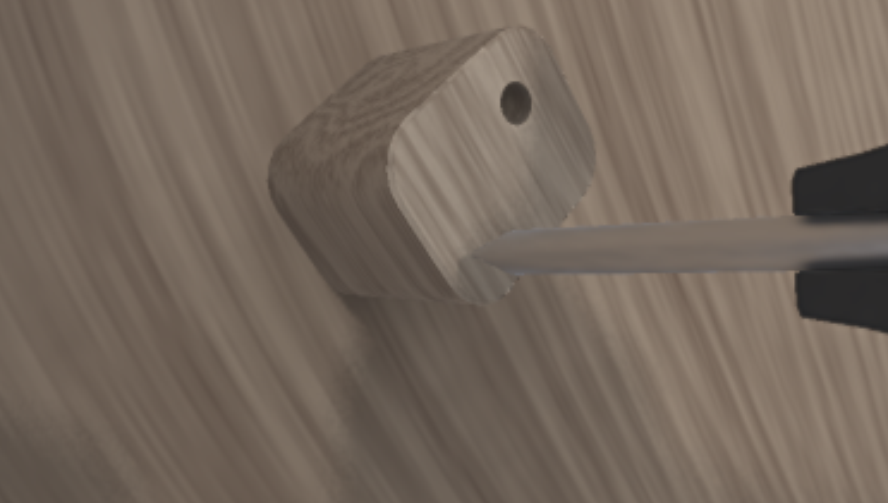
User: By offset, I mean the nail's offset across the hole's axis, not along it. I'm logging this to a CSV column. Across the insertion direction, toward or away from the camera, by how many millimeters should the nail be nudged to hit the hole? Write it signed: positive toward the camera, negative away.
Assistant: -13

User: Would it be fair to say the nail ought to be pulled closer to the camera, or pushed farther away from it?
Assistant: pushed

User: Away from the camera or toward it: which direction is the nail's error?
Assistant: Toward the camera.

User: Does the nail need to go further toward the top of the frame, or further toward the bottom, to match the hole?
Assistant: Further toward the top

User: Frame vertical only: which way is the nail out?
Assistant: Toward the bottom

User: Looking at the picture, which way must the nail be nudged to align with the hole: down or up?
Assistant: Up

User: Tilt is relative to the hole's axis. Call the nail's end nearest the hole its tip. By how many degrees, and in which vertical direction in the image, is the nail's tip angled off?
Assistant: 1.8° down

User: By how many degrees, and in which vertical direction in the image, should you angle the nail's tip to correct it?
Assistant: 1.8° up
